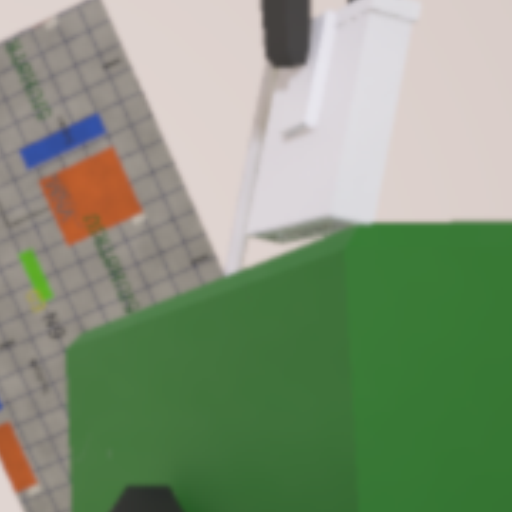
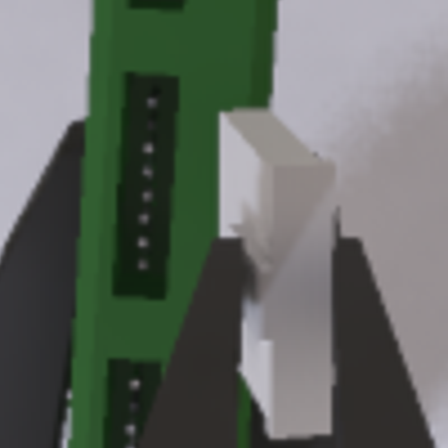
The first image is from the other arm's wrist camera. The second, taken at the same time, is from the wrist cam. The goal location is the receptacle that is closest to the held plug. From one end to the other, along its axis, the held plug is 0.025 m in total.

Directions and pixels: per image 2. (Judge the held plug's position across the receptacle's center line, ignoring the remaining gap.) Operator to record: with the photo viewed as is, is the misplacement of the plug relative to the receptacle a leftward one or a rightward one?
Rightward
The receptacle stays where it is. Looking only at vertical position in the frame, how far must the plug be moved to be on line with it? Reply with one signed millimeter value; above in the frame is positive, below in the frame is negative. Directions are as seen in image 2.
+2.1 mm
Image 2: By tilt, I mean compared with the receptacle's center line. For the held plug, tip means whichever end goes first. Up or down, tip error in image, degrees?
Up 3.6°
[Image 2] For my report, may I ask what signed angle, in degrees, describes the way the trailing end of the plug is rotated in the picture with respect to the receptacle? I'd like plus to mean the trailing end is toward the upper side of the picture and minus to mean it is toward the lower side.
-3.6°
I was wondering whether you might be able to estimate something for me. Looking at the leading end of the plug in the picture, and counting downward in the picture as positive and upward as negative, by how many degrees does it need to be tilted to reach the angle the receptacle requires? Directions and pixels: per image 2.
+3.6°
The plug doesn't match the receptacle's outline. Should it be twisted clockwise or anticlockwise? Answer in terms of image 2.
clockwise
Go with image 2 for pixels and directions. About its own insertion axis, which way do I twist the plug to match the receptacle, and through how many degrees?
Clockwise, through 4.0 degrees.
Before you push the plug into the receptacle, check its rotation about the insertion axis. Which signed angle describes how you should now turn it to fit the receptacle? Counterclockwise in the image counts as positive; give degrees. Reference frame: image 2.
-4.0°
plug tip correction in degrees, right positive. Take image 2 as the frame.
13.2
